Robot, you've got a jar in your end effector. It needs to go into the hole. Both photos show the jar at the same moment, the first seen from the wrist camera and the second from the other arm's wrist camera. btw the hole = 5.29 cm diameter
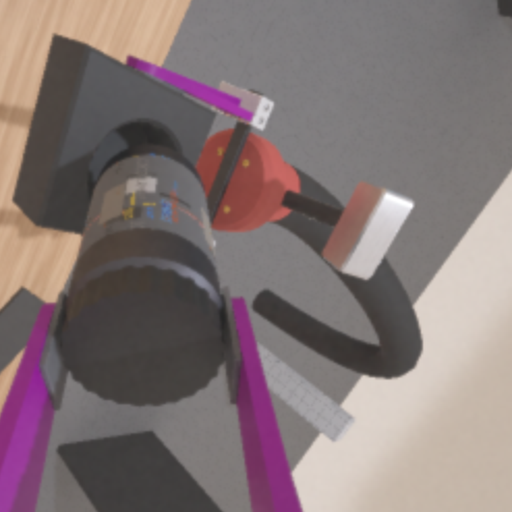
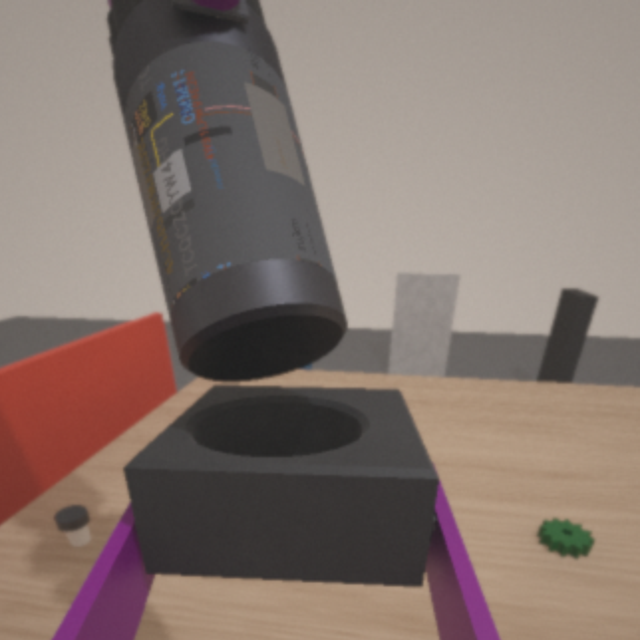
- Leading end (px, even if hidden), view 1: [150, 198]
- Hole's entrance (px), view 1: [138, 179]
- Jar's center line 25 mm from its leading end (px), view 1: [149, 225]
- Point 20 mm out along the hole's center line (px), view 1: [159, 193]
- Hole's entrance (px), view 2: [278, 420]
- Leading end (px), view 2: [267, 353]
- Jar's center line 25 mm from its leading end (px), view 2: [248, 275]
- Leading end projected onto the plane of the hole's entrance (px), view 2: [270, 416]
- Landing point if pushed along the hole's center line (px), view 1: [129, 184]
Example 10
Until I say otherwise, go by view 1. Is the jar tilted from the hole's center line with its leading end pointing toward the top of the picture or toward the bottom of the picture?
Up
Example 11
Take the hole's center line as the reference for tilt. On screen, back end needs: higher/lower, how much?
Higher, 22°
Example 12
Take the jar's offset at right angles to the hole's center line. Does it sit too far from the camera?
No.
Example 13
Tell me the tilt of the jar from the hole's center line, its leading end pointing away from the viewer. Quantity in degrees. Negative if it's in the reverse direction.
25
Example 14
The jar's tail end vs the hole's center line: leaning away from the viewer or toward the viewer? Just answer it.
Toward
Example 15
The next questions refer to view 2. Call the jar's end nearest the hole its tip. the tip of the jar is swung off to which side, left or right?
right
